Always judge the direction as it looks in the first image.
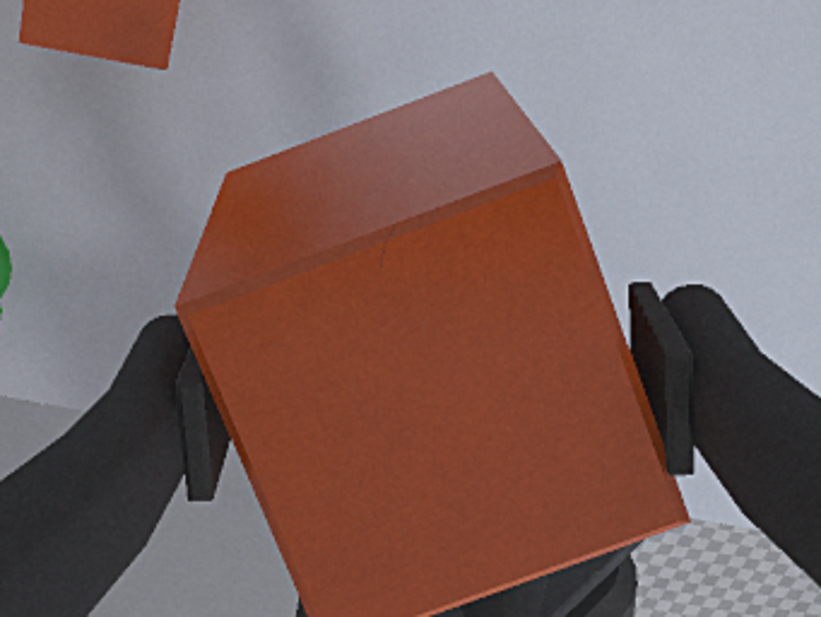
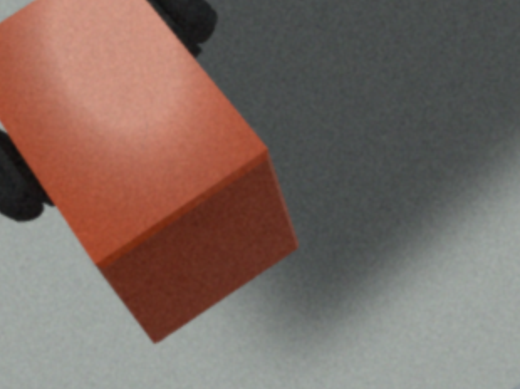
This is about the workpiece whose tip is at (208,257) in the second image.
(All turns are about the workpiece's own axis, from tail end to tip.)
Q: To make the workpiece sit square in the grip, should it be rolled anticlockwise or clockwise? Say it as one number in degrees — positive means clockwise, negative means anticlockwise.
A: +17.1
